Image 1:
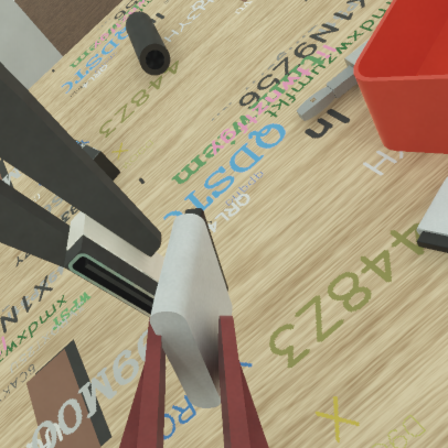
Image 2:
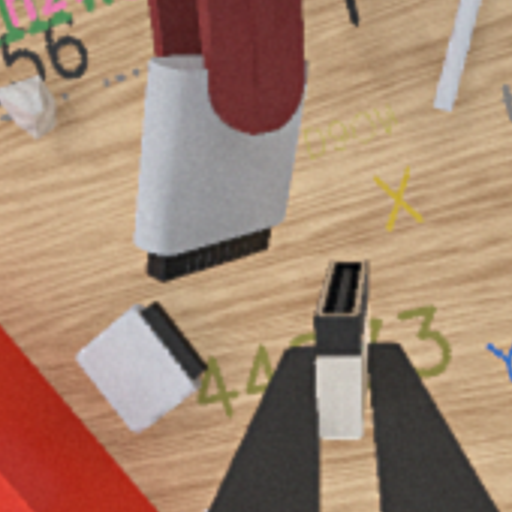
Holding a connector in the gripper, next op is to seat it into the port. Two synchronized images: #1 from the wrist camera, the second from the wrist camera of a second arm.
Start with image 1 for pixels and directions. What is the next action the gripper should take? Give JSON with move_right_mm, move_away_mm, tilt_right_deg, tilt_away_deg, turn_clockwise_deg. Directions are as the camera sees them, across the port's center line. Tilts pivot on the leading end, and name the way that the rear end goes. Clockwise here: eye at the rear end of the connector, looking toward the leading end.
{"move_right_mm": -24.9, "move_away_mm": 13.0, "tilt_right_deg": 13, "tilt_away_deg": -6, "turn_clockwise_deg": -31}
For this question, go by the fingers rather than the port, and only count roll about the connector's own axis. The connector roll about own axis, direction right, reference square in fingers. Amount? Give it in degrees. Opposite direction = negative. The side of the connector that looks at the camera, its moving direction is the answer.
-15
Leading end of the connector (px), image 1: (208, 252)
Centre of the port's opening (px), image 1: (121, 288)
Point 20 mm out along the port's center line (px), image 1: (120, 337)
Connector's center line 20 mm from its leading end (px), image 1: (198, 305)
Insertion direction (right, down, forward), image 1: [-0.14, -0.67, 0.73]
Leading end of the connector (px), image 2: (211, 261)
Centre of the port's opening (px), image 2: (343, 285)
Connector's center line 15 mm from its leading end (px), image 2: (220, 188)
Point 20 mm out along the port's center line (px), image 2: (340, 179)
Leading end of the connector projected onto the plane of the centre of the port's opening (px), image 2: (211, 271)
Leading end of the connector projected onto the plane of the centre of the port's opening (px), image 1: (207, 247)
